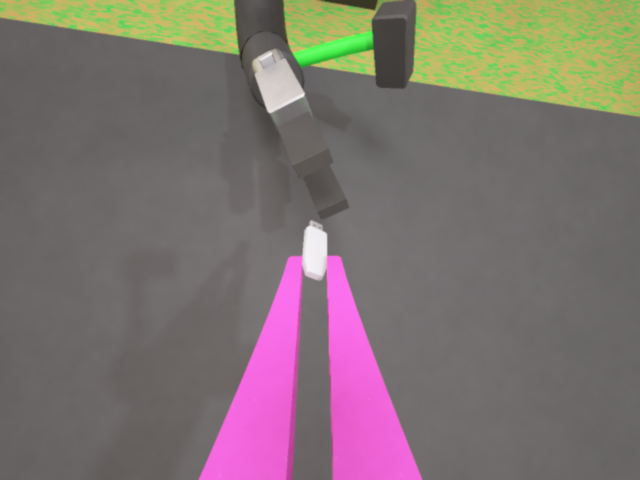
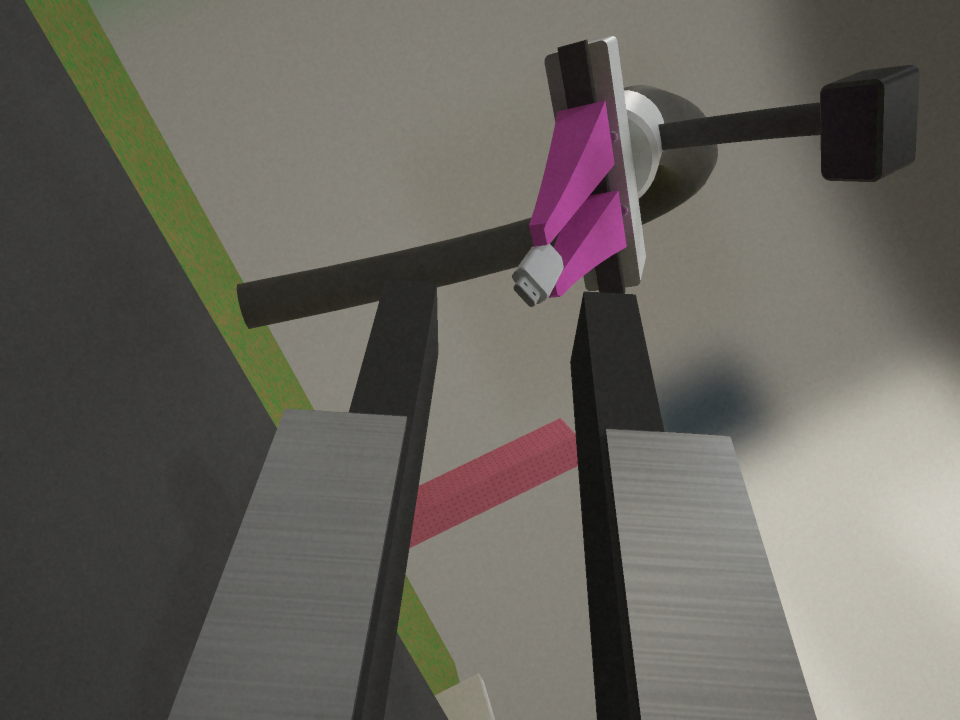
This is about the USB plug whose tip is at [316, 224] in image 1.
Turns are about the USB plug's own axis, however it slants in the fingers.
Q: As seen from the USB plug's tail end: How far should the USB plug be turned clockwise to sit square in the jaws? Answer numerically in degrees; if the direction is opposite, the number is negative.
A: -31
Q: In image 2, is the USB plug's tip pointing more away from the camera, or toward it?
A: toward
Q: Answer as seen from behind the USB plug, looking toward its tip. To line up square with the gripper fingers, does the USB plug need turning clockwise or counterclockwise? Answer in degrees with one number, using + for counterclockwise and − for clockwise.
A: 31
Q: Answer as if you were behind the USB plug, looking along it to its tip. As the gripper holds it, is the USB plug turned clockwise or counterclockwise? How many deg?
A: clockwise, 31 degrees
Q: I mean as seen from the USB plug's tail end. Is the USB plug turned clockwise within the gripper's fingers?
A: yes
